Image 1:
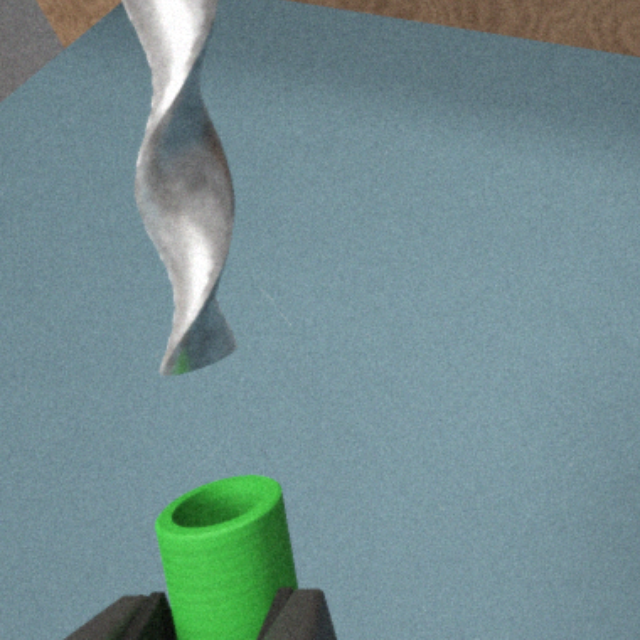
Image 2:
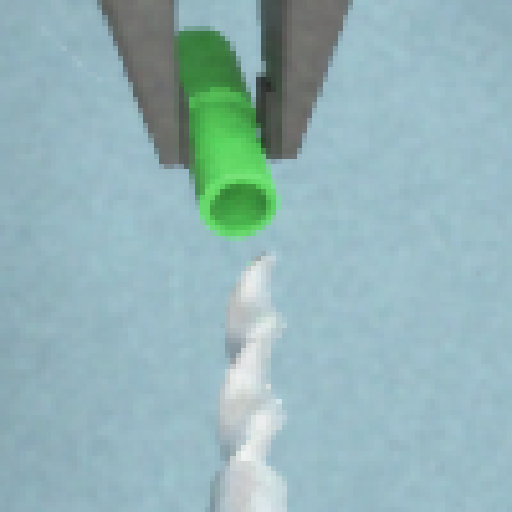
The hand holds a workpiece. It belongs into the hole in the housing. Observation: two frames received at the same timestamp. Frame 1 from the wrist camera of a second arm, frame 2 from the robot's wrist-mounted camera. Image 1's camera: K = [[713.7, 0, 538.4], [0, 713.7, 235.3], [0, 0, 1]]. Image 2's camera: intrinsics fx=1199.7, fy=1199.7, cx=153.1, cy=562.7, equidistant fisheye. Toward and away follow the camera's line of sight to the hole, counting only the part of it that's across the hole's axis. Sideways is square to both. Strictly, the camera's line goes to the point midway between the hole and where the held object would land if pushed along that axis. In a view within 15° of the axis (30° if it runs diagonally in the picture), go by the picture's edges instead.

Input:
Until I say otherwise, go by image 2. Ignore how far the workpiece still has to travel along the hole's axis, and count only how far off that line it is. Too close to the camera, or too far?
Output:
Too far.
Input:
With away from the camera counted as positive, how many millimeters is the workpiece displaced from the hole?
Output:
1.5 mm
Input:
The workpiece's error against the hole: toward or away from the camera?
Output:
Away
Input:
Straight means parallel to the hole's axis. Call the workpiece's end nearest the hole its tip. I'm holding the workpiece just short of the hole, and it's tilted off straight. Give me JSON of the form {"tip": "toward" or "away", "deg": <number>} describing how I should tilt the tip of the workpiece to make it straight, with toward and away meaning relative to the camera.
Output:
{"tip": "toward", "deg": 12}
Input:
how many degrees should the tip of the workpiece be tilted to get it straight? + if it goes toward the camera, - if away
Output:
+12°
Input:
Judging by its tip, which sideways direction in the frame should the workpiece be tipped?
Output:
Left
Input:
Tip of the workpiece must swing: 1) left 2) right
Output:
1
